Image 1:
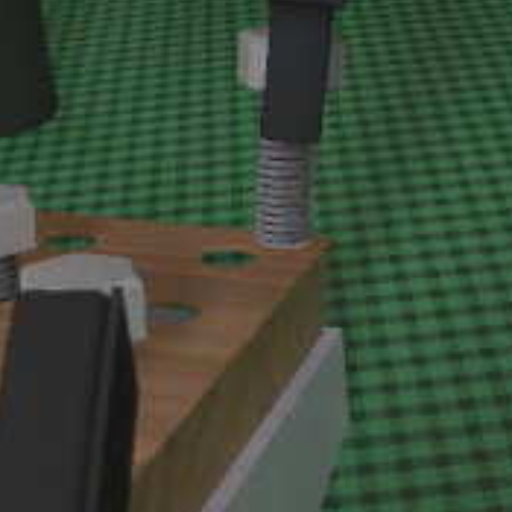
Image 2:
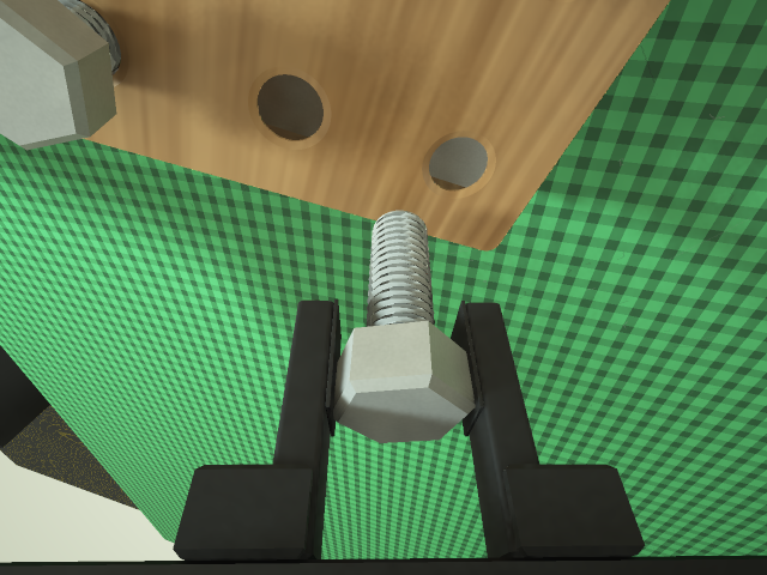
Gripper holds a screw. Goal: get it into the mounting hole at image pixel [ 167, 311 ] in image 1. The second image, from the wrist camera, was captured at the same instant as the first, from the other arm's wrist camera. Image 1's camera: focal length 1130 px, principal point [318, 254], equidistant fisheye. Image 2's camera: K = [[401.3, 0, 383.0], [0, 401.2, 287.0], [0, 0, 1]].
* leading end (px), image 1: [283, 239]
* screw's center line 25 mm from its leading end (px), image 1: [286, 151]
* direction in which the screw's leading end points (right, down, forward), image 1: [-0.05, 0.94, 0.34]
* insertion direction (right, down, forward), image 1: [-0.01, 0.95, 0.31]
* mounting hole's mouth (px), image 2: [290, 111]
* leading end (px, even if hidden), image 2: [399, 231]
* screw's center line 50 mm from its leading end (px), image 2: [401, 386]
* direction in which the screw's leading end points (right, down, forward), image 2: [0.02, -0.73, 0.69]
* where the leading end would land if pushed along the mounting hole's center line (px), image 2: [398, 212]
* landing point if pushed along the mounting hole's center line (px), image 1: [283, 272]

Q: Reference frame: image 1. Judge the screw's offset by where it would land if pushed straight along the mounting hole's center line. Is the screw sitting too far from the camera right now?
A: Yes

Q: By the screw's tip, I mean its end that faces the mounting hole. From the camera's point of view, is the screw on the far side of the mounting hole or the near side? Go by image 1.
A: The far side

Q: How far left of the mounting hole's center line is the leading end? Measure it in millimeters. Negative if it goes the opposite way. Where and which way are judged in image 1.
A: -30

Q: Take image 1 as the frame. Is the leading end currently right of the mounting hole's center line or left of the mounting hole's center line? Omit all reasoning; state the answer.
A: right

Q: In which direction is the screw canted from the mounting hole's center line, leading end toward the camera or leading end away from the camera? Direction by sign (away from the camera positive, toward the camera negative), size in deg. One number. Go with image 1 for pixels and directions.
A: 2

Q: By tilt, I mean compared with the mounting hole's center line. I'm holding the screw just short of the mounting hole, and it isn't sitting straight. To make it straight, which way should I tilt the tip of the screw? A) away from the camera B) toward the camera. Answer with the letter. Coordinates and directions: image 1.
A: B
